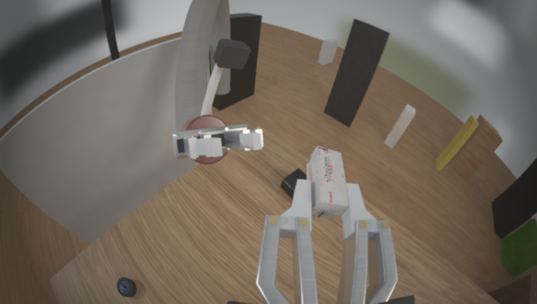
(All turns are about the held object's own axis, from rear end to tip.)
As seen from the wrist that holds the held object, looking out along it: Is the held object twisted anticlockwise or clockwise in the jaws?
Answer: clockwise
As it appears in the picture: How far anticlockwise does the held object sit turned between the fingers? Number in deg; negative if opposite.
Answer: -14
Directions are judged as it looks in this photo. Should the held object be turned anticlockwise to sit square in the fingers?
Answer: yes
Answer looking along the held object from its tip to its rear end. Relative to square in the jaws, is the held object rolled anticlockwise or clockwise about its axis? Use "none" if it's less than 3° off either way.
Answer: anticlockwise
